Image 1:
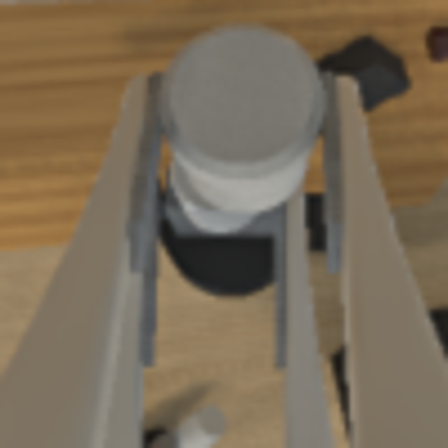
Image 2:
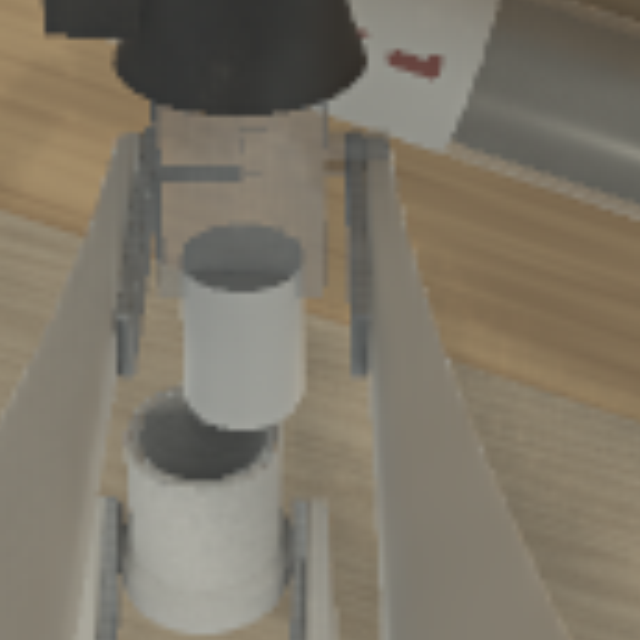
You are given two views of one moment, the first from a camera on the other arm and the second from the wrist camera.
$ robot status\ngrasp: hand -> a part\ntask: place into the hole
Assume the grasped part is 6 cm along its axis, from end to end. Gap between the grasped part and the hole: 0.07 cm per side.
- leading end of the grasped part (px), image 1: (215, 168)
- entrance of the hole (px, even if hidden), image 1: (245, 152)
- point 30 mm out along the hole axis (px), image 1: (249, 206)
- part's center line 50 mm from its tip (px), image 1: (229, 223)
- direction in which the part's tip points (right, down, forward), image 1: [0.00, -0.29, -0.96]
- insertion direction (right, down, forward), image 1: [0.01, -0.37, -0.93]
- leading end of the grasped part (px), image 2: (243, 393)
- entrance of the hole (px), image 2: (203, 431)
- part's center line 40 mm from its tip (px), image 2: (240, 79)
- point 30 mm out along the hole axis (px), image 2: (198, 224)
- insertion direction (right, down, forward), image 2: [-0.02, 0.84, 0.54]
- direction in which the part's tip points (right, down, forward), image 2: [-0.02, 0.88, 0.47]
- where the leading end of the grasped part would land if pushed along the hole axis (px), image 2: (243, 434)
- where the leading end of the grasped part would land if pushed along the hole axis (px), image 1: (213, 155)

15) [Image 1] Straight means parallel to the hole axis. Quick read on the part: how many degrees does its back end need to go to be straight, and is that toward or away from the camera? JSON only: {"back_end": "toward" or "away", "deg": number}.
{"back_end": "toward", "deg": 5}

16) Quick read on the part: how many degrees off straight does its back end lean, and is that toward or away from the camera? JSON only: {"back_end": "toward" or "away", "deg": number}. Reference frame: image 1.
{"back_end": "away", "deg": 5}

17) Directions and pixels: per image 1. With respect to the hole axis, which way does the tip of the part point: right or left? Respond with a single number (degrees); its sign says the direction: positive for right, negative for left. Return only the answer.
-1
